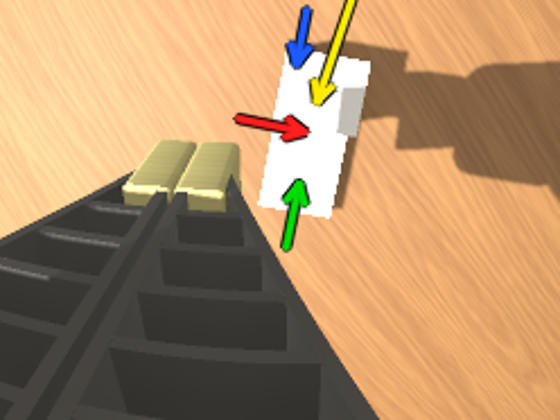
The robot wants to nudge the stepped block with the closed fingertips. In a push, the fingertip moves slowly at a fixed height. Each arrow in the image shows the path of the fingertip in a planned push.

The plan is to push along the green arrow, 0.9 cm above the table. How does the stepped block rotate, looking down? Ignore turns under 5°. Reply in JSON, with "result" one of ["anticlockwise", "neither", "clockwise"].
{"result": "neither"}
